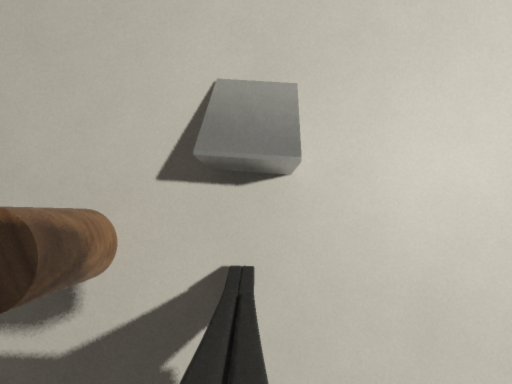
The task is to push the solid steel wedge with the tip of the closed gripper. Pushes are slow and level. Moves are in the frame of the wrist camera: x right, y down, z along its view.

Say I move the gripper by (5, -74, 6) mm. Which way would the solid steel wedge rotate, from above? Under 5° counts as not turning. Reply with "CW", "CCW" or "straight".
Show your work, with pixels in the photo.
The push goes from (242, 281) to (251, 149).
In the photo, it goes mostly up.
The center of mass is at (252, 132). Projected to the push's height, it's at (252, 137).
The push's line passes through the center of mass.
Pushing up, through the center of mass, slides it with almost no turn.
Answer: straight
